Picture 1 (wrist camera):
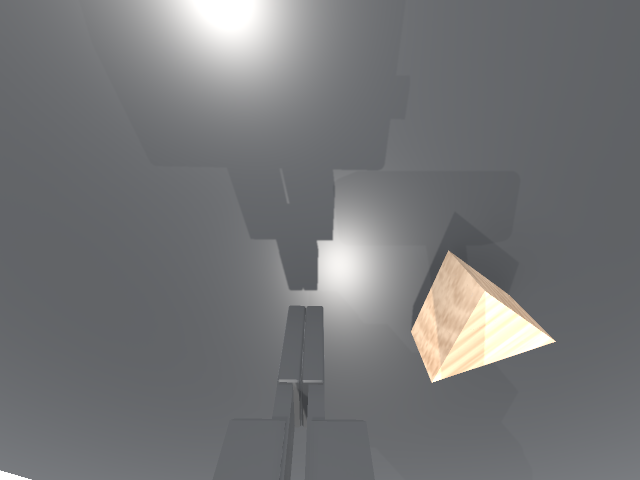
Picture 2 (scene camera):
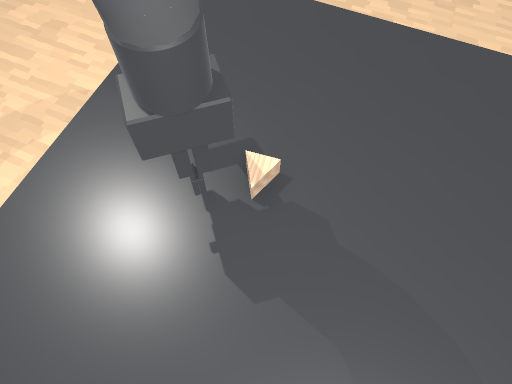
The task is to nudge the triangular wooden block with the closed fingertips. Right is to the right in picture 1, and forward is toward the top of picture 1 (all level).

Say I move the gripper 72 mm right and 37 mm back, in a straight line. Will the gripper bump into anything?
Yes.

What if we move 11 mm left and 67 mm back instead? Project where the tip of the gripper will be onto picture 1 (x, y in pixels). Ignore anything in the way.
(289, 417)
